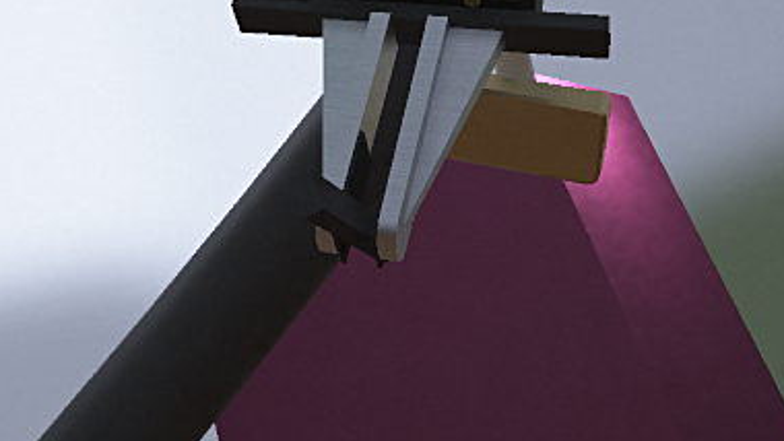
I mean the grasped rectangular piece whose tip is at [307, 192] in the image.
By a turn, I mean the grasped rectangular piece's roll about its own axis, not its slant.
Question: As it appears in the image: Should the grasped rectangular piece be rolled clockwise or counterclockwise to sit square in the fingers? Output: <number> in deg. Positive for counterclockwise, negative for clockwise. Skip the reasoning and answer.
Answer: -29
